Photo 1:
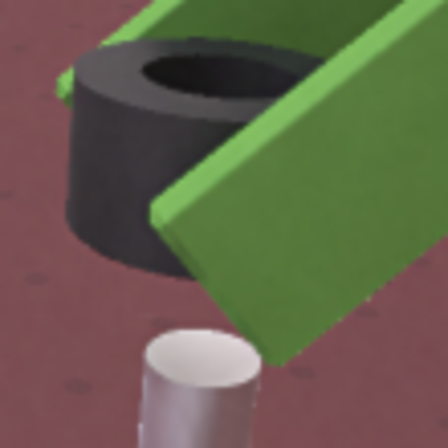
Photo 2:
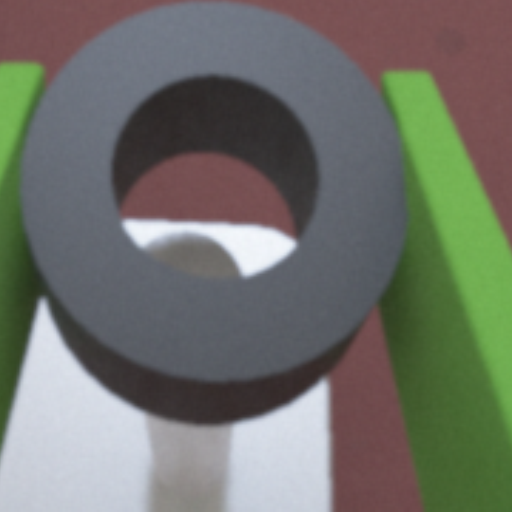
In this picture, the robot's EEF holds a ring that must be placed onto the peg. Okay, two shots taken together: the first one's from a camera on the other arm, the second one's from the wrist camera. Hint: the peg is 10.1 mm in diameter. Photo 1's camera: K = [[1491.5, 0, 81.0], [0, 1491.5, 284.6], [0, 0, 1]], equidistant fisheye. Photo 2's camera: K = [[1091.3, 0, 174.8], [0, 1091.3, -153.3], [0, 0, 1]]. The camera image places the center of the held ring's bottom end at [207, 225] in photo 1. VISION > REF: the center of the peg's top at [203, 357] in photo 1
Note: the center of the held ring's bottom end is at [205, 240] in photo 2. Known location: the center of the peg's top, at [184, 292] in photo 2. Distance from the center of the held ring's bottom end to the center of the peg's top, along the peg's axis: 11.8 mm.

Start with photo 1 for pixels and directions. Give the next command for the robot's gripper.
Swing the ring's upper end 3 degrees towards the camera, pivoting on its leading end. Shift the ring 1.5 mm towards the camera. Then push it straight on.
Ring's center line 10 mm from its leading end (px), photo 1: [218, 112]
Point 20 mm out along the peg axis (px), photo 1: [225, 142]
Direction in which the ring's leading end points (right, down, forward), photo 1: [-0.05, 0.91, 0.41]
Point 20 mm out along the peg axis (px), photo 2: [179, 198]
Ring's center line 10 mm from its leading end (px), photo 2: [212, 188]
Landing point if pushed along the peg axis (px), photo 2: [205, 291]
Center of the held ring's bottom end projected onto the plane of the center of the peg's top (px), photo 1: [195, 348]
